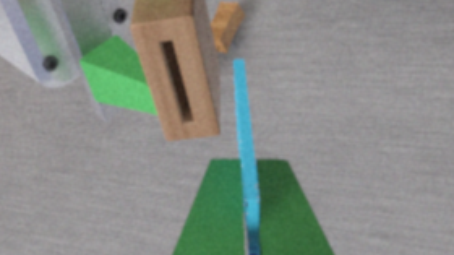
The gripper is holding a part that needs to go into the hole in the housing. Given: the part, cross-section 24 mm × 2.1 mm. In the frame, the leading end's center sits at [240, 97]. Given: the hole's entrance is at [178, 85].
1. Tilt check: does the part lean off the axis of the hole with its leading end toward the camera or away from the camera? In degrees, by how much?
Toward, 7°

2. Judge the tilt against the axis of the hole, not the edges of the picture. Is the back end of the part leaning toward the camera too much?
No

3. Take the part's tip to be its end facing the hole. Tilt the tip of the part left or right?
Right

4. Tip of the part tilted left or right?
Left

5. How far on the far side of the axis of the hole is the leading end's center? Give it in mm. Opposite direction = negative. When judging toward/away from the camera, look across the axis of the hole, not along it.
-1.7

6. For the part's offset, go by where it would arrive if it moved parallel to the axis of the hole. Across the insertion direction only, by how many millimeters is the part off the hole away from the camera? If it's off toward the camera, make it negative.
-1.7 mm

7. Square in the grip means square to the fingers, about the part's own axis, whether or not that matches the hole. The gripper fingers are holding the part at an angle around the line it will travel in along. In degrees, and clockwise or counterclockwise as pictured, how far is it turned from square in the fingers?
4 degrees, counterclockwise

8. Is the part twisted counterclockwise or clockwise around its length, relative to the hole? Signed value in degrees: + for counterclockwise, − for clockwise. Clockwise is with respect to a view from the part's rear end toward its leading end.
-6

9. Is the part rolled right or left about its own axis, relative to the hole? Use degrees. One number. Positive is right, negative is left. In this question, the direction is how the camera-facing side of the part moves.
6

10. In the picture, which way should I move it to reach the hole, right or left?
left

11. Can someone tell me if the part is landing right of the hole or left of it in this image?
It's landing right of it.

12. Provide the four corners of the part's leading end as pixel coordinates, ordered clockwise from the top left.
[233, 59], [243, 58], [246, 130], [237, 131]

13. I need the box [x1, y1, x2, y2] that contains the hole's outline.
[160, 41, 194, 124]

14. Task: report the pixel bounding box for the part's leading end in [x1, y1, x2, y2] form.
[233, 58, 246, 131]

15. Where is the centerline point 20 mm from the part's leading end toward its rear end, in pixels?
[248, 178]

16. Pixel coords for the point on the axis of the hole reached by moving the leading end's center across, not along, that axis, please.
[177, 102]

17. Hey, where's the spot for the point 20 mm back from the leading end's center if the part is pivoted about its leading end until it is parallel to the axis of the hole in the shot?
[243, 170]
